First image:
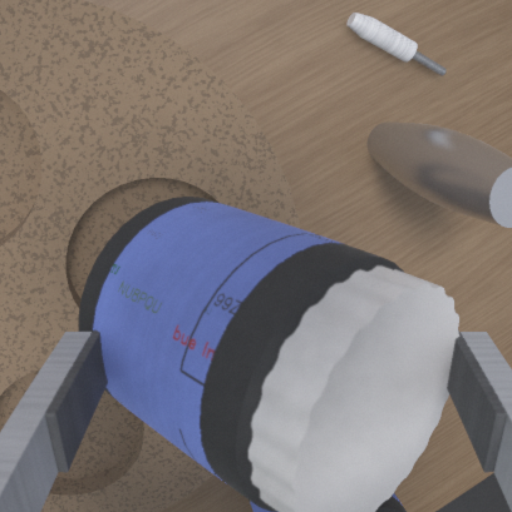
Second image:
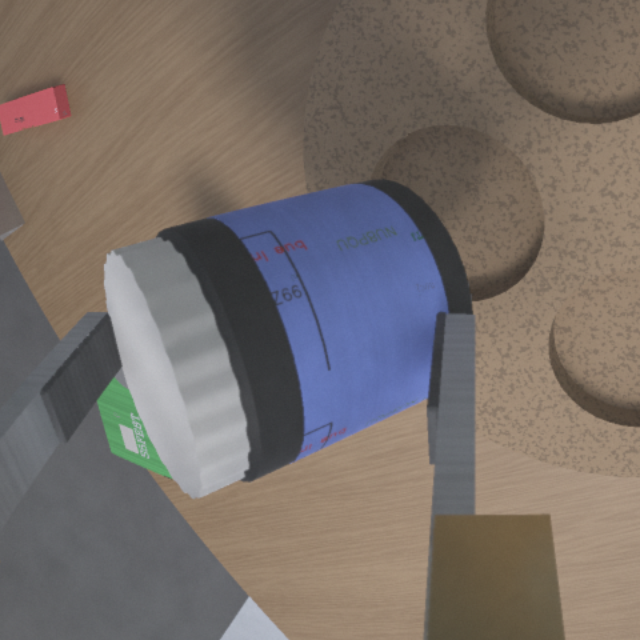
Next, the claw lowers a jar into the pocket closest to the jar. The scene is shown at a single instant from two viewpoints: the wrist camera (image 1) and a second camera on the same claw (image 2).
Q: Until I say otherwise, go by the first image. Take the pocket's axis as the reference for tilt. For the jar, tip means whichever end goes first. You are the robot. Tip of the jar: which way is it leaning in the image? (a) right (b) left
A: b
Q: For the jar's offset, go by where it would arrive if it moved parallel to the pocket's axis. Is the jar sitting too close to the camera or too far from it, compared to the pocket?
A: Too close
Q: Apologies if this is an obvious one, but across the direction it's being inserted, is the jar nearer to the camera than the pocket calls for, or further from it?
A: nearer
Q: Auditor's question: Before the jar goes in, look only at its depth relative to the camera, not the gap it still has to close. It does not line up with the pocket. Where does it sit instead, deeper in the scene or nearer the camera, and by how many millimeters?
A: Nearer the camera, 5 mm
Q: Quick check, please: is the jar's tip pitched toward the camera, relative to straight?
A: Yes
